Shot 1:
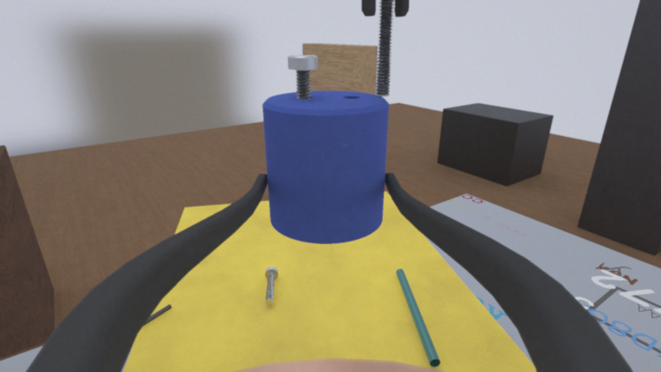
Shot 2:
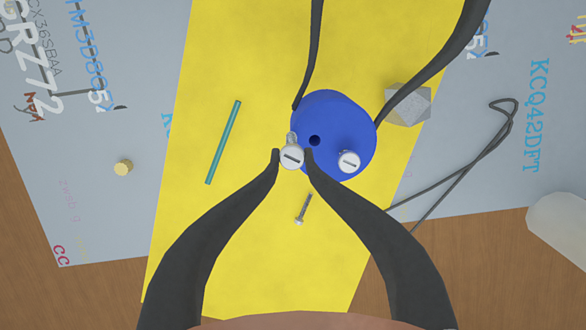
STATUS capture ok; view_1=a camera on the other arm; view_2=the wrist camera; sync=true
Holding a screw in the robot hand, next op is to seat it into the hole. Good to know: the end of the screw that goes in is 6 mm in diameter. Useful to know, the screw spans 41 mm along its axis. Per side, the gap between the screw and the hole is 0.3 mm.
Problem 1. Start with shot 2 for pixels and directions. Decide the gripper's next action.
Move the screw 13.0 mm right and 2.5 mm toward the bottom of the picture. Then guide it straight in.
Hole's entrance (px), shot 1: (351, 97)
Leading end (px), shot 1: (382, 95)
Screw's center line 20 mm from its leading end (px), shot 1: (384, 42)
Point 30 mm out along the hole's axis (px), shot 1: (353, 14)
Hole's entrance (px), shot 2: (314, 140)
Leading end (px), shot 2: (291, 136)
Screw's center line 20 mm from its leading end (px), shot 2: (291, 145)
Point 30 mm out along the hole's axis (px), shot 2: (319, 156)
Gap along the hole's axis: 0.2 mm
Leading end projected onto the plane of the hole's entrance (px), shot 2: (291, 136)
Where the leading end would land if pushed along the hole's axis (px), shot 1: (382, 95)
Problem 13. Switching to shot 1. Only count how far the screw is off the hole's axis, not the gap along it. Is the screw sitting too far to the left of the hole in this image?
No
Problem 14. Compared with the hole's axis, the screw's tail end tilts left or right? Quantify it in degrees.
0 degrees
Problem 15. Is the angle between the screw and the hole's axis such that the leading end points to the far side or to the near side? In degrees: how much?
0 degrees
